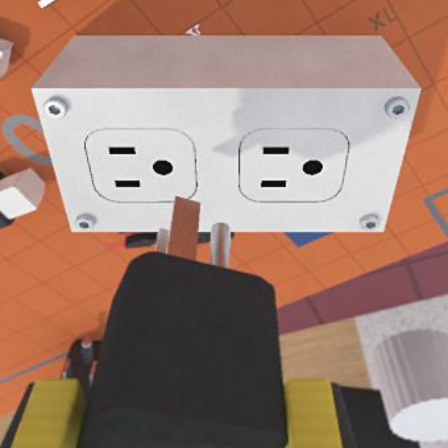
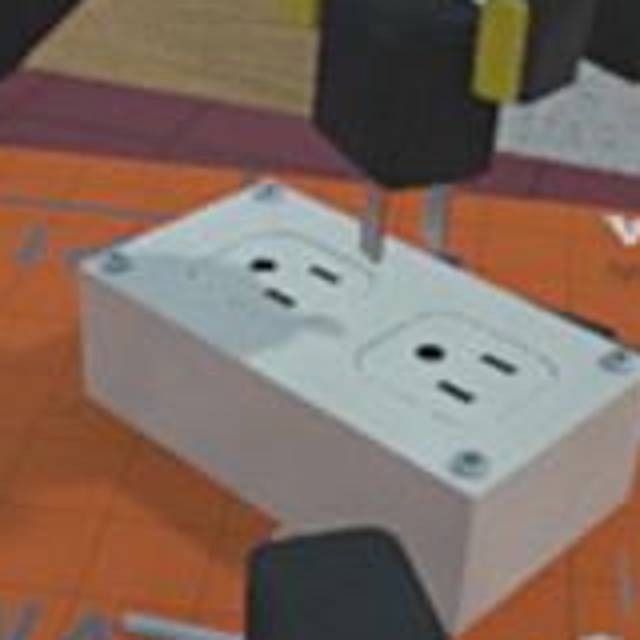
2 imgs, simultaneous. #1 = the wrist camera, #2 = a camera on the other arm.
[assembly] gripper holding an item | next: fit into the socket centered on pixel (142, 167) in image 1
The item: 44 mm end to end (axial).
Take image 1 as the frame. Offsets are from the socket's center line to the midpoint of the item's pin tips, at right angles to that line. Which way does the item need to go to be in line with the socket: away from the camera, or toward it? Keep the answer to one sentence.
It needs to go away from the camera.
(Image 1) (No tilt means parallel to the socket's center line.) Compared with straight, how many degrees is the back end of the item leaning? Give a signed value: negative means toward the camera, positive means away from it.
+2°
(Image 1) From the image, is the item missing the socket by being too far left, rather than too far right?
No
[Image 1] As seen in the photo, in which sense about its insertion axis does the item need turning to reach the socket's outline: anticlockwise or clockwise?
anticlockwise
